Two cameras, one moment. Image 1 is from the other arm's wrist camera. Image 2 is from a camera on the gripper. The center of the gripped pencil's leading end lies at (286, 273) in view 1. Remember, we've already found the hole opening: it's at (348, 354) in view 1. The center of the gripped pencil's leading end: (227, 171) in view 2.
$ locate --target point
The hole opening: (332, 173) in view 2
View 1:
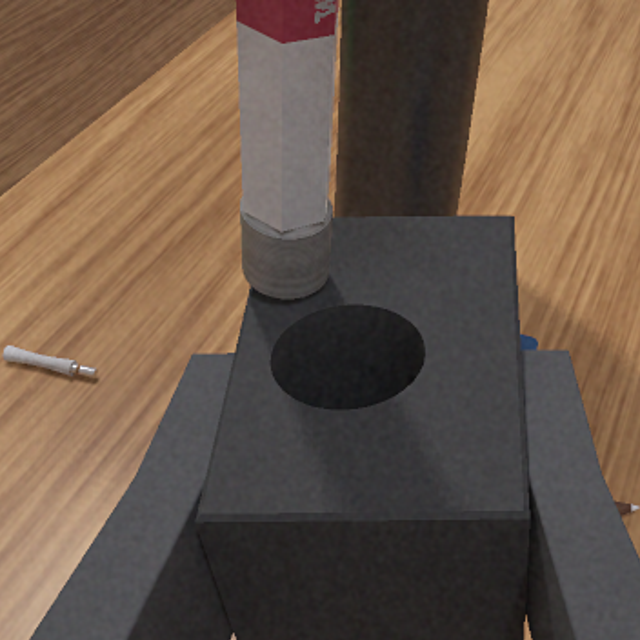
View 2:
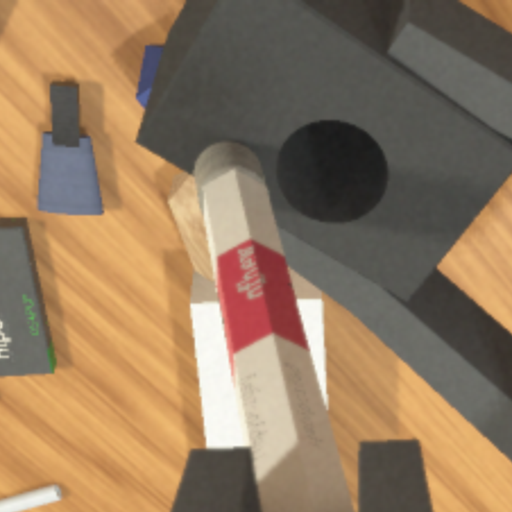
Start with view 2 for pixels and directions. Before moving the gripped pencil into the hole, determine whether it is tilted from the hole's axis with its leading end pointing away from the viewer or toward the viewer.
Away
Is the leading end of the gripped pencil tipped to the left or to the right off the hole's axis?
Left
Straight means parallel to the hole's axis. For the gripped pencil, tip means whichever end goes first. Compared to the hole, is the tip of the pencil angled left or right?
Left.
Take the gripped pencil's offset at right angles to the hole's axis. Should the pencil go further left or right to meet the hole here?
right
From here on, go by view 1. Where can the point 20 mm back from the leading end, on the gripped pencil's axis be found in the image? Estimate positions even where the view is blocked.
(287, 139)
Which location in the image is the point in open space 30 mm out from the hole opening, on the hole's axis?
(314, 114)
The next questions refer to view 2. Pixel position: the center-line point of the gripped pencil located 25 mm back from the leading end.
(243, 242)
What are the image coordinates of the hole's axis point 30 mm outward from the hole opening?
(327, 275)
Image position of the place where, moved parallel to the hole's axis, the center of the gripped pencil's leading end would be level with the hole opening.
(228, 168)
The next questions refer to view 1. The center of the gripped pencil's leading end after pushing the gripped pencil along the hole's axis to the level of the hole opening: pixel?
(287, 279)
